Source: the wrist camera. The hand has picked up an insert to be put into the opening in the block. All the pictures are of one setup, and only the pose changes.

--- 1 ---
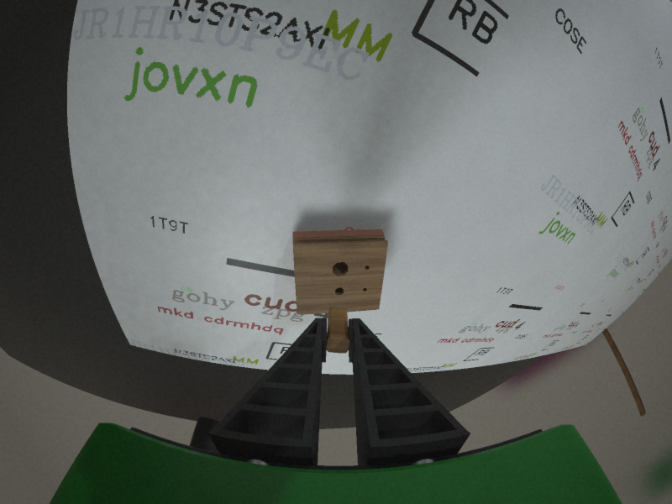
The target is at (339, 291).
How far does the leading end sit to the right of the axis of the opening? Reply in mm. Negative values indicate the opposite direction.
-3
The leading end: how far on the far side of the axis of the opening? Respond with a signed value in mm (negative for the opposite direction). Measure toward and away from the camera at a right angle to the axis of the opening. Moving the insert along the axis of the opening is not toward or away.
-3
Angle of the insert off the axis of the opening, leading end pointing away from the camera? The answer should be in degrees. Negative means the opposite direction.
9
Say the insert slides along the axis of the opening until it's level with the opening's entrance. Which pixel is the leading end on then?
(333, 288)

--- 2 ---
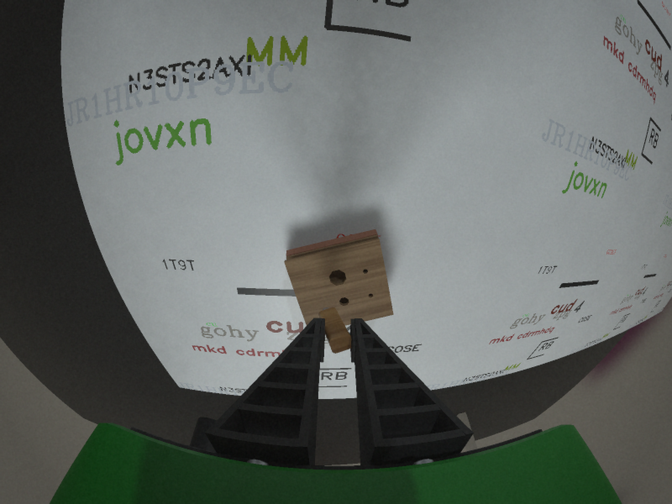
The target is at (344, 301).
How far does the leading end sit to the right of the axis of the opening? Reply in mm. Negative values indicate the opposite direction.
-9
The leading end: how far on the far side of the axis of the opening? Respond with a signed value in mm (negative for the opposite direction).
0
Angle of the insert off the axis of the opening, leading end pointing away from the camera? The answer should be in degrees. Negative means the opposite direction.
4
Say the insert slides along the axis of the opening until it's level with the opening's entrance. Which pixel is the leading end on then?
(326, 301)

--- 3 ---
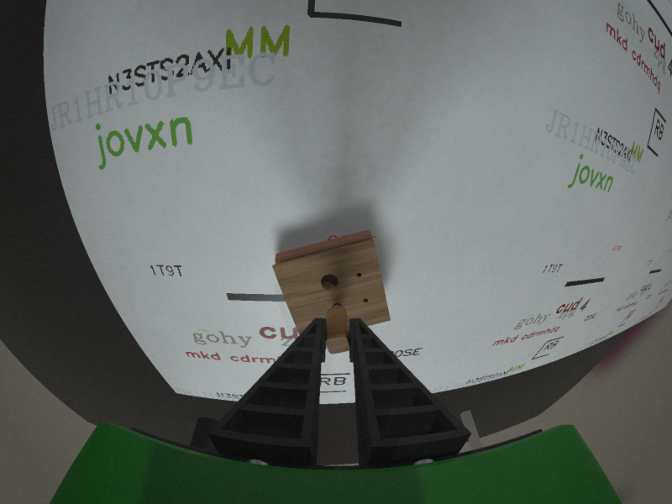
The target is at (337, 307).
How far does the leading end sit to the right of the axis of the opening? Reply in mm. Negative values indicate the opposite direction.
0
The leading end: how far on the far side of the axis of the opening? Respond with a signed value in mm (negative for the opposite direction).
0
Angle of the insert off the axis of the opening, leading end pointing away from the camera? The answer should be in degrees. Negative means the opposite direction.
0
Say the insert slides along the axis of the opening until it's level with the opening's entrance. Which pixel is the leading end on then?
(337, 307)

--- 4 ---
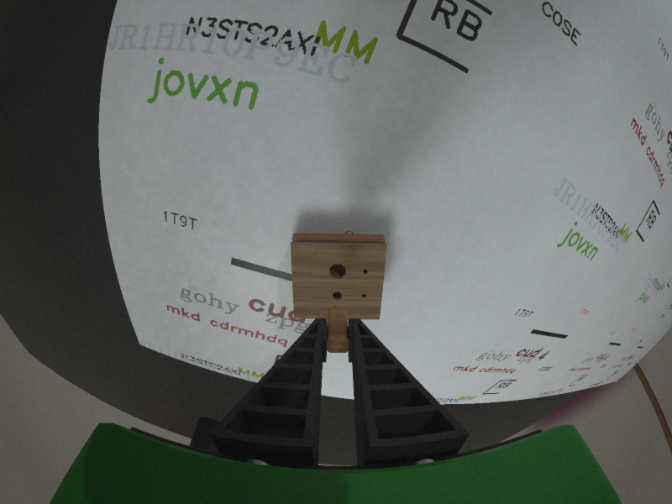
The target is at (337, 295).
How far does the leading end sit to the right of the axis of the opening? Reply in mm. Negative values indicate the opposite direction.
0
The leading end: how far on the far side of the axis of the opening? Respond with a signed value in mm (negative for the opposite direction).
0
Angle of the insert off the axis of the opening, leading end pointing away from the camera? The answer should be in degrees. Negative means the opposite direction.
0
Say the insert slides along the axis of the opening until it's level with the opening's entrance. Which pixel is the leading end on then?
(337, 295)

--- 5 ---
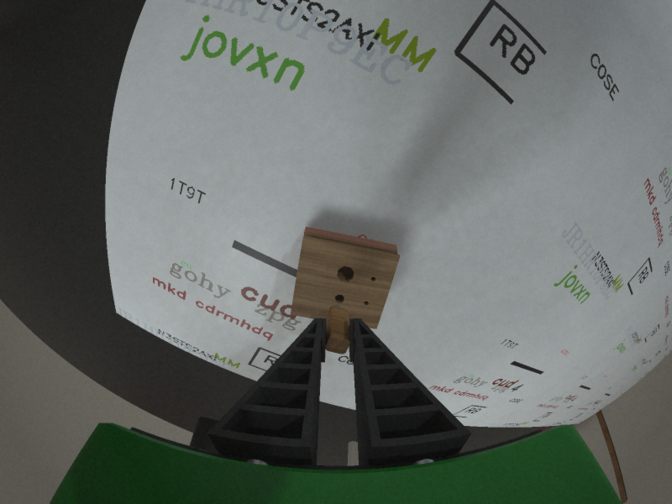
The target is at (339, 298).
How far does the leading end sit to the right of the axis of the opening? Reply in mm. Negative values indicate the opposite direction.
-1
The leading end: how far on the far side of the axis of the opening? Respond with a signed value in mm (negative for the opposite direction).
1
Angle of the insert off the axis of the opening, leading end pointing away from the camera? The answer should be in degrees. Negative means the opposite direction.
-1
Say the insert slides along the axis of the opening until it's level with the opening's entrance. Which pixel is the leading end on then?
(337, 299)

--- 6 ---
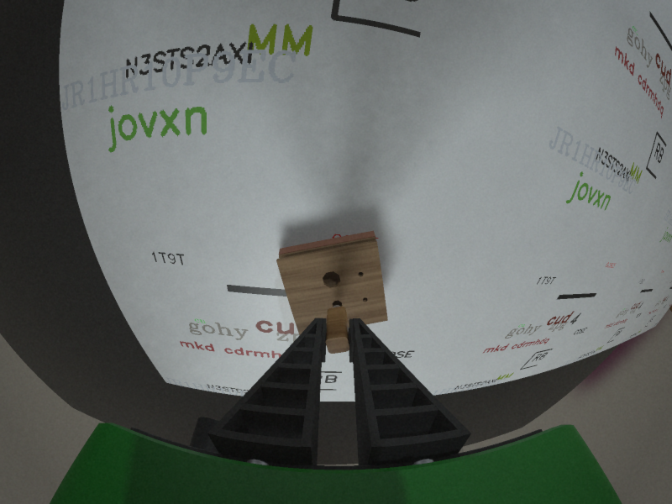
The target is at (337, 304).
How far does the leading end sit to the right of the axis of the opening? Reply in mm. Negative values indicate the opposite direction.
0
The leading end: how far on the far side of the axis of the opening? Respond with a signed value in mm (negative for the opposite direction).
0
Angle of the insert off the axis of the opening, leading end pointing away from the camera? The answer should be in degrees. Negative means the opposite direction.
0
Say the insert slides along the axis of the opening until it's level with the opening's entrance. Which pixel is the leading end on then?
(337, 304)

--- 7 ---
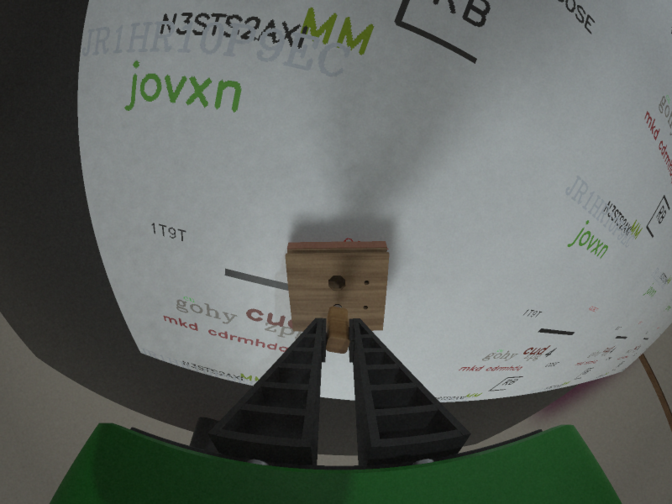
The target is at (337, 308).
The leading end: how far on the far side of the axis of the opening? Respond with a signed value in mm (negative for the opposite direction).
-2
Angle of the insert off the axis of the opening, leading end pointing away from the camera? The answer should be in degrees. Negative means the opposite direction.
2
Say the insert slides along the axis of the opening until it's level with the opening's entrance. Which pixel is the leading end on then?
(337, 305)

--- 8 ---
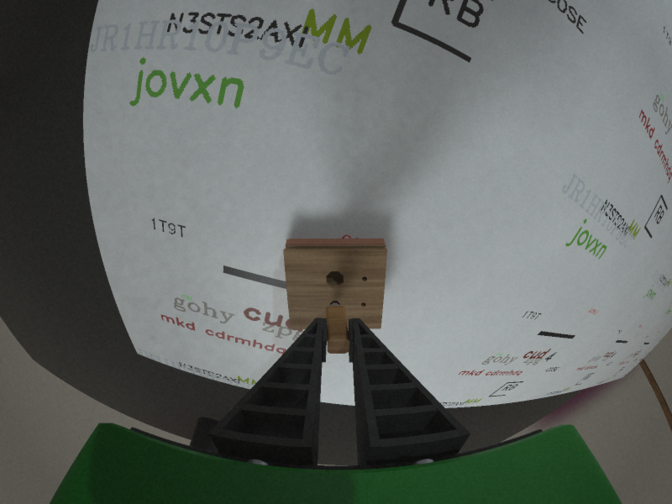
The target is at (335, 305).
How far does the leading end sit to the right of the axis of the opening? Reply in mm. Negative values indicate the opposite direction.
0
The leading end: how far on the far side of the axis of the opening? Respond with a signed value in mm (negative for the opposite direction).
-1
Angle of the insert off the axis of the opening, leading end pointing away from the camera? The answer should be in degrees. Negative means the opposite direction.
-4
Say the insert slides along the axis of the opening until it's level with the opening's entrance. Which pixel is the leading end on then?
(334, 303)
